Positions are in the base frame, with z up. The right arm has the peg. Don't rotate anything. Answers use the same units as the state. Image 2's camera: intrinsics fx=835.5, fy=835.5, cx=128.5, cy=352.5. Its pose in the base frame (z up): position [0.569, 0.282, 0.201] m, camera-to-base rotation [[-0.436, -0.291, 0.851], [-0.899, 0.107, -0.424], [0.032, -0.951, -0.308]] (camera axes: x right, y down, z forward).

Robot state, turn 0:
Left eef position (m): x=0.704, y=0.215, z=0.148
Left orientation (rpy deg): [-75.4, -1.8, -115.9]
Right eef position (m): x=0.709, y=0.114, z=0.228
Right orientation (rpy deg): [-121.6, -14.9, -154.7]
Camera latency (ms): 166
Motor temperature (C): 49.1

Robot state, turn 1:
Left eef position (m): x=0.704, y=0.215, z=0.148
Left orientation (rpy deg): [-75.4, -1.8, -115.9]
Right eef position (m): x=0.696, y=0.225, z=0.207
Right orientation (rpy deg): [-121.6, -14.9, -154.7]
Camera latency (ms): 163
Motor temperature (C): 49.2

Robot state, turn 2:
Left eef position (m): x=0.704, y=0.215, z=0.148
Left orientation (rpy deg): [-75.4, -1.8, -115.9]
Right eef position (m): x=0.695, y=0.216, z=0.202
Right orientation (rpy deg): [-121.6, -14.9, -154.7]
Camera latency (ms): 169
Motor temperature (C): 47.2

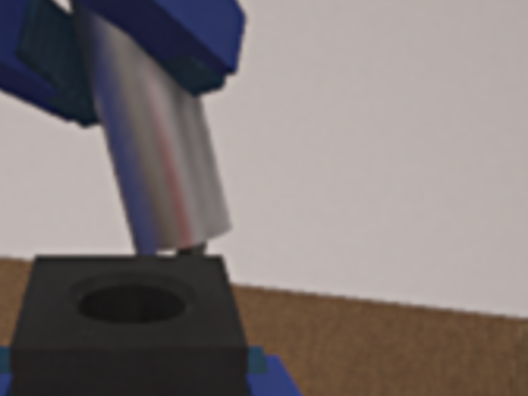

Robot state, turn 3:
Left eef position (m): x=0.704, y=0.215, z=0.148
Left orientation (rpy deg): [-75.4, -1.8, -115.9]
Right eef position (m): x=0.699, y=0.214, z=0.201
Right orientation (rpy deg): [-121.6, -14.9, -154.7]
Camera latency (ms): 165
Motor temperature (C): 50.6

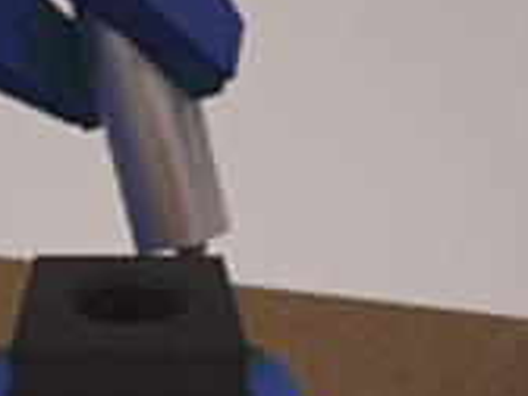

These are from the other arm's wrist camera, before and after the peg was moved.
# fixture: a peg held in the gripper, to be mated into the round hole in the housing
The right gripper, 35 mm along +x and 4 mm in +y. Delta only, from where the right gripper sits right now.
x=0.035, y=0.004, z=0.000
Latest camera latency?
165 ms
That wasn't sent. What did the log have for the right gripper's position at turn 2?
x=0.695, y=0.216, z=0.202
